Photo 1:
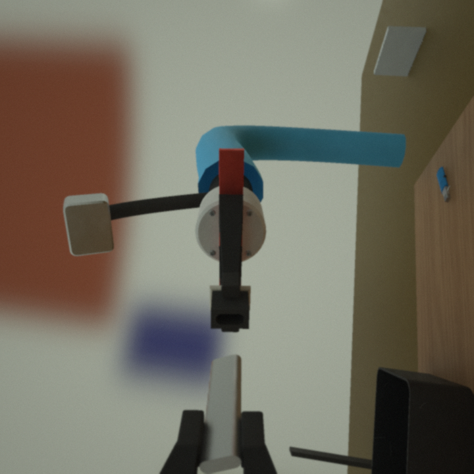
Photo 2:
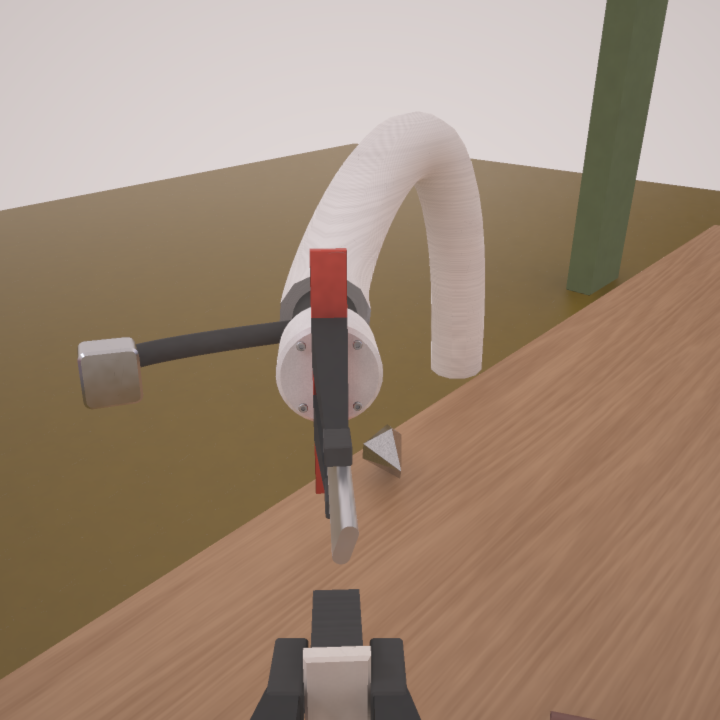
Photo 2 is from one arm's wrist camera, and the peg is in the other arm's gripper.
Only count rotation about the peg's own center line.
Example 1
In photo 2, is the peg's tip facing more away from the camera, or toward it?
Toward
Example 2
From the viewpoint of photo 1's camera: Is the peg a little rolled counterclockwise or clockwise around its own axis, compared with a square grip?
Counterclockwise
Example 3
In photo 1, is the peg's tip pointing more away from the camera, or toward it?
Away
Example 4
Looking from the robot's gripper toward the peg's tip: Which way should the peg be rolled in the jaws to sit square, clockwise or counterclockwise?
Clockwise
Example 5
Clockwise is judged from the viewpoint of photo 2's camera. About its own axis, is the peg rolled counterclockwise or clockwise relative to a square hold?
Clockwise
